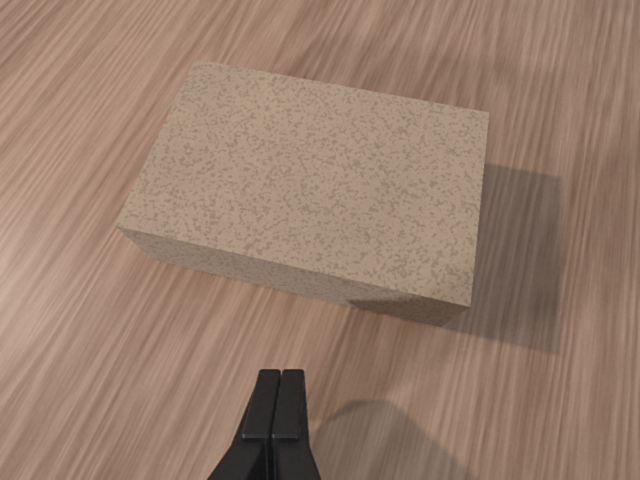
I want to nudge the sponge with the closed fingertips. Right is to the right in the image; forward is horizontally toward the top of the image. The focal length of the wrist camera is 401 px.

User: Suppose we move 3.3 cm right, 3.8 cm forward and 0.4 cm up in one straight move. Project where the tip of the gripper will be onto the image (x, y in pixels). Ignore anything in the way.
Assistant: (404, 263)

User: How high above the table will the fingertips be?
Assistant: 1.6 cm

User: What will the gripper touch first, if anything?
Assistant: The sponge

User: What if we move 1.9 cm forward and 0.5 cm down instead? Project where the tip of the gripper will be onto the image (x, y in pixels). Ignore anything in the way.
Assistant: (286, 338)

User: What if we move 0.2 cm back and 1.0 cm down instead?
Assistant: (286, 420)

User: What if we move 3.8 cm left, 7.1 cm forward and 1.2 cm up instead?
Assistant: (160, 149)
